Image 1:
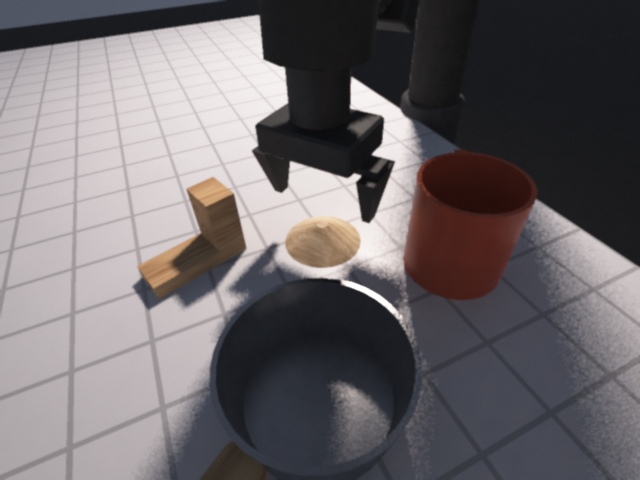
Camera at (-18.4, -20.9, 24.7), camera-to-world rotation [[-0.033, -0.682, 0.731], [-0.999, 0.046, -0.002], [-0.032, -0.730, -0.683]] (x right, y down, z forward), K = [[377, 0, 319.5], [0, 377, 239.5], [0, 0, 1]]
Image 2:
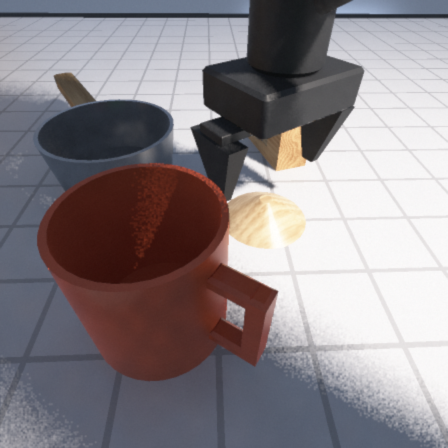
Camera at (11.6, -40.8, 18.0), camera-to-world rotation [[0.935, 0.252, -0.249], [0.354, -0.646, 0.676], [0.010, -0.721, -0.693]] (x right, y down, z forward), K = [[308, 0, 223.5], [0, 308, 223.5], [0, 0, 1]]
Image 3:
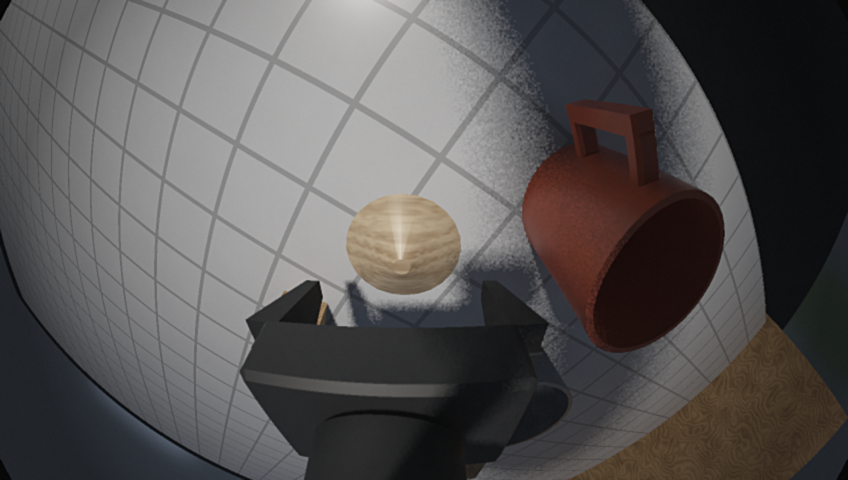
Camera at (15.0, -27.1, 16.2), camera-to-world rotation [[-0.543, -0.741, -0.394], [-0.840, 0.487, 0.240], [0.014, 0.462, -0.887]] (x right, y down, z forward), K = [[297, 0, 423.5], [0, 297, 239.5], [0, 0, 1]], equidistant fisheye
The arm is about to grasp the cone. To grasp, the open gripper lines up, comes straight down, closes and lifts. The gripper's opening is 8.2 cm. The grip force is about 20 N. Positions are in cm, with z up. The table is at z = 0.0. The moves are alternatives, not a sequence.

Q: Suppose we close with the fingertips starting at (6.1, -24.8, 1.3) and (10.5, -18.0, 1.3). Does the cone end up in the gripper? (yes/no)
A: no

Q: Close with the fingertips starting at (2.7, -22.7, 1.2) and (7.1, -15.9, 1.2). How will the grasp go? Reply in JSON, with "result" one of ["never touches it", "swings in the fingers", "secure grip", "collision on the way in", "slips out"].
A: {"result": "never touches it"}
